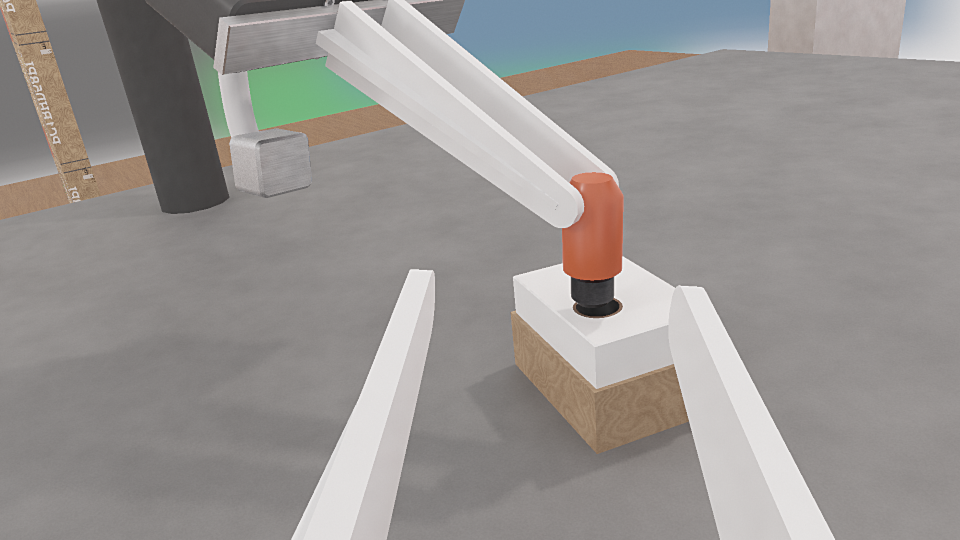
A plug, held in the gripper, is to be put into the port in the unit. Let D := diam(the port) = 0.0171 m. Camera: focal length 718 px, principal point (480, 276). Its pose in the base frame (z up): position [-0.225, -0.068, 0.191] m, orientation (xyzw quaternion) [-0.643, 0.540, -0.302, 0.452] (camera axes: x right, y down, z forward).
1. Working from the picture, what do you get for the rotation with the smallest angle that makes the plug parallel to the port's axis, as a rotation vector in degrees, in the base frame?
[-2, -1, 0]

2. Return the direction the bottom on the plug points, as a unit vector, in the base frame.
[-0.02, 0.03, -1.00]

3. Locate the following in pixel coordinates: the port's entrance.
(597, 306)

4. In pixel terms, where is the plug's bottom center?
(592, 301)

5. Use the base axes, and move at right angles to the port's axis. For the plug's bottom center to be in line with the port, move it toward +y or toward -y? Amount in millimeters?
-y, 1.5 mm

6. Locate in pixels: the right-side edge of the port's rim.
(619, 305)

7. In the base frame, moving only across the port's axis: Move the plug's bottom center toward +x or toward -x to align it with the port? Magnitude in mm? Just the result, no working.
+x, 4.0 mm

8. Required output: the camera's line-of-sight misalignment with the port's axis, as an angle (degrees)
63 degrees

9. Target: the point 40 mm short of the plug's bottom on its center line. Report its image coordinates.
(592, 202)

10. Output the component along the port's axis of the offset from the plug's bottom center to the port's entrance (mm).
4.2 mm

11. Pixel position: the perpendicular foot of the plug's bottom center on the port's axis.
(597, 296)

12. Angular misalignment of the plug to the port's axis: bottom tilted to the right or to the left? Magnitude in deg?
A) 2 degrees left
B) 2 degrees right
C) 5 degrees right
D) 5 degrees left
A

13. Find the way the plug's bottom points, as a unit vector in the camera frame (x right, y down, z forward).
[0.06, 0.91, 0.40]

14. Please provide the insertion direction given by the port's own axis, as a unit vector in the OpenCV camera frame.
[0.10, 0.91, 0.41]

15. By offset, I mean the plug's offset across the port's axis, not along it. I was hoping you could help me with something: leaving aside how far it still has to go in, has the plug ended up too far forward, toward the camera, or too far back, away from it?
forward

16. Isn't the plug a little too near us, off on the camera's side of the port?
Yes
